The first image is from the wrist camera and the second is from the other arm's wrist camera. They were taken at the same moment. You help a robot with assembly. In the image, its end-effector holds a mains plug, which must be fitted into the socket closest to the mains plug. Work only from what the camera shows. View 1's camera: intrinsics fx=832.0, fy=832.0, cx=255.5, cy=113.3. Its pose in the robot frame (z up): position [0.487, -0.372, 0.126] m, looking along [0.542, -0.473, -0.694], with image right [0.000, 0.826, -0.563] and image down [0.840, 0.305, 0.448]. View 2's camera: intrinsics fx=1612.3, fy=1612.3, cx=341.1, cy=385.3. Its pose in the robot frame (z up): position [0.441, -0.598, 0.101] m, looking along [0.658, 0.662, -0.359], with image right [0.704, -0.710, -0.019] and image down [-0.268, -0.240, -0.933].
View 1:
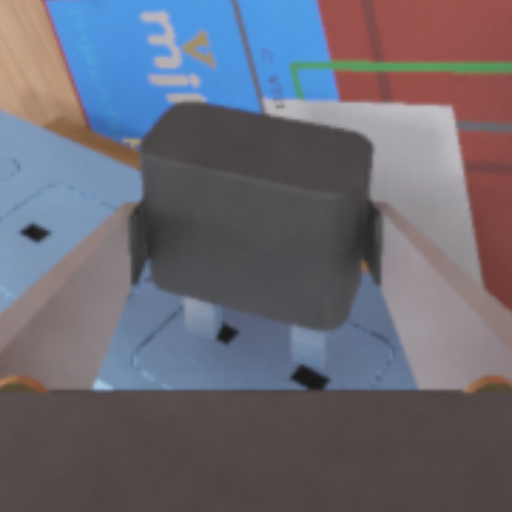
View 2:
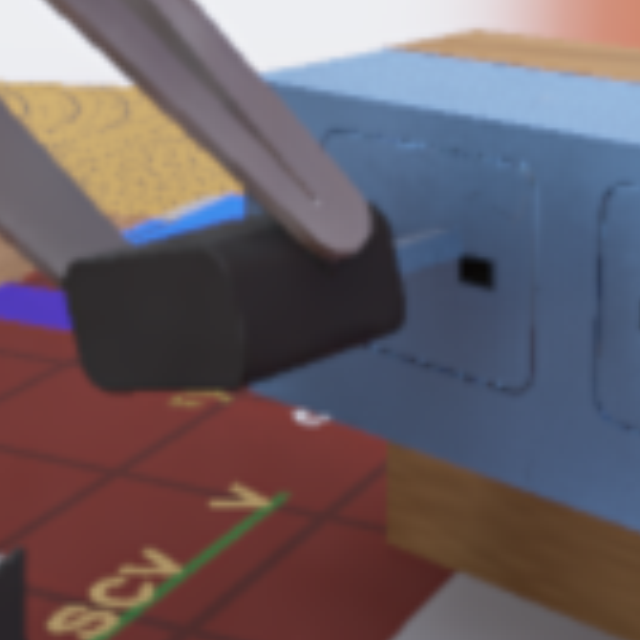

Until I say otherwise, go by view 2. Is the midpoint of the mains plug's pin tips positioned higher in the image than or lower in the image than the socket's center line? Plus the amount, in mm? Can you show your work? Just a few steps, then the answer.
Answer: Tip at [395, 247], socket at [423, 258]
Gap along the axis ≈ 6.1 mm
Pushed straight in, it lands at [422, 239]
Its miss has a component of 18.6 px toward the top of the picture
Scale that way ≈ 6.45 px/mm
Offset = 18.6 / 6.45 = 2.9 mm
Answer: 2.9 mm higher
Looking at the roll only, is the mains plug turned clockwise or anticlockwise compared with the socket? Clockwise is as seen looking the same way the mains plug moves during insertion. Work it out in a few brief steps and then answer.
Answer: Across its tip, its midline runs from [392, 234] to [397, 260]
Matched to the socket, that would run from [395, 234] to [395, 260]
So it's rolled about 15° anticlockwise
Answer: Anticlockwise
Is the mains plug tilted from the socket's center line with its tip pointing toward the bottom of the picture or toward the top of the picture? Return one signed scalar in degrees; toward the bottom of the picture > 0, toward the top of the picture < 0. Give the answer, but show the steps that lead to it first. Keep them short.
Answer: Tip at [395, 247]
30 mm back along its center line: [249, 292]
If it were straight, that would be at [249, 292]
The difference has a component of 0.0 px toward the top of the picture
At about 7.15 px/mm, that's 0.0 / 7.15 = 0.0 mm
Its back end leans asin(0.0 / 30) = 0° that way
Answer: 0
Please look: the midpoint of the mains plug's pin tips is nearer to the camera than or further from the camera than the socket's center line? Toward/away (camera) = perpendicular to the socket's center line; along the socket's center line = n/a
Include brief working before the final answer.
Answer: View 2: tip at [395, 247], socket at [423, 258]
View 1: tip at [256, 343], socket at [263, 354]
Let g be the gap along the axis, d the offset away from view 2's camera, and s the offset downward in view 2
s ≈ -2.9 mm
In view 2 it looks 3.6 mm out along the axis: 0.7 g + 0.71 d + 0.01 s = 3.6
In view 1 it looks -1.5 mm across the axis (right is positive): 0.98 d + 0.17 s = -1.5
Solving: g = 6.2 mm, d = -1.0 mm
Answer: Nearer
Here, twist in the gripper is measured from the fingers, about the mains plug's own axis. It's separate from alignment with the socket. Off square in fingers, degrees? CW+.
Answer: +19°
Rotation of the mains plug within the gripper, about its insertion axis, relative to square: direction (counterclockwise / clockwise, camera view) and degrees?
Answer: clockwise, 19°
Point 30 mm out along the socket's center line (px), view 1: [264, 243]
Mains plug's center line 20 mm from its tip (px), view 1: [256, 268]
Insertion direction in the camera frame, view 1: [0.00, 0.84, 0.54]
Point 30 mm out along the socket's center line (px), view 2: [282, 303]
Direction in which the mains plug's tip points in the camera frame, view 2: [0.70, -0.27, 0.66]
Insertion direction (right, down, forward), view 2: [0.70, -0.27, 0.66]
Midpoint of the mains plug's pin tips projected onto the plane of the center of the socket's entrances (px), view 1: [256, 364]
